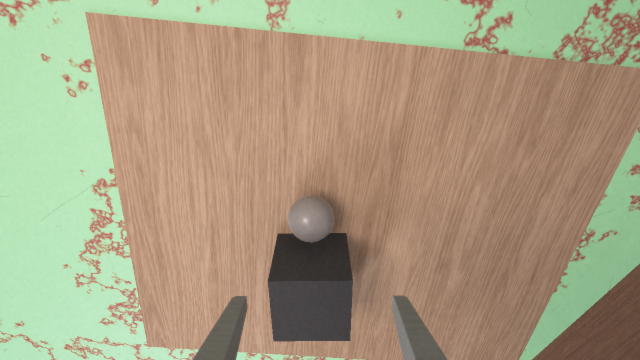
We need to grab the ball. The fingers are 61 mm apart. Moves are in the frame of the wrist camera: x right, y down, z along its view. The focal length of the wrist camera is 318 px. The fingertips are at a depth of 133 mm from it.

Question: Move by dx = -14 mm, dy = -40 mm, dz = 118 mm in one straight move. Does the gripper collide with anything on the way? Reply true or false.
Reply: false

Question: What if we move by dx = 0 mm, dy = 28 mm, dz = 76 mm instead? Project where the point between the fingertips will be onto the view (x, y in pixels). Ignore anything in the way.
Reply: (319, 299)

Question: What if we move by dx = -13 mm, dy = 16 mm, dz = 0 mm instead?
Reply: (287, 339)
